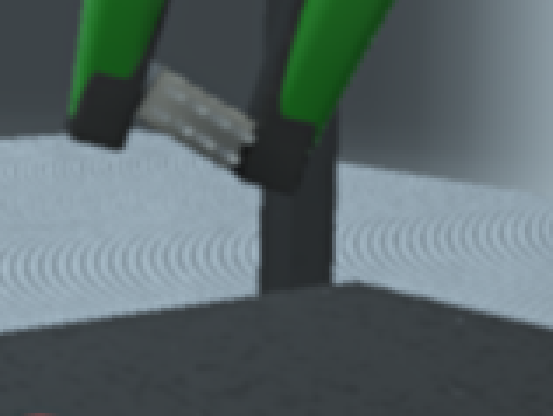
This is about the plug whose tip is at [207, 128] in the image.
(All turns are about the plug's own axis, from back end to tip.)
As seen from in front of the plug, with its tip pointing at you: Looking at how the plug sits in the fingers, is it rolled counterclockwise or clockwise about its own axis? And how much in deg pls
18.3 degrees clockwise
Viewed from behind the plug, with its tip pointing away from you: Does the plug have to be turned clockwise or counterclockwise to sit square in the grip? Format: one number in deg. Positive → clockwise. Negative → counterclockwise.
18.3
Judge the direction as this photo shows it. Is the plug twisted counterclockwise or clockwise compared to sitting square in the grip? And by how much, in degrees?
18.3 degrees clockwise
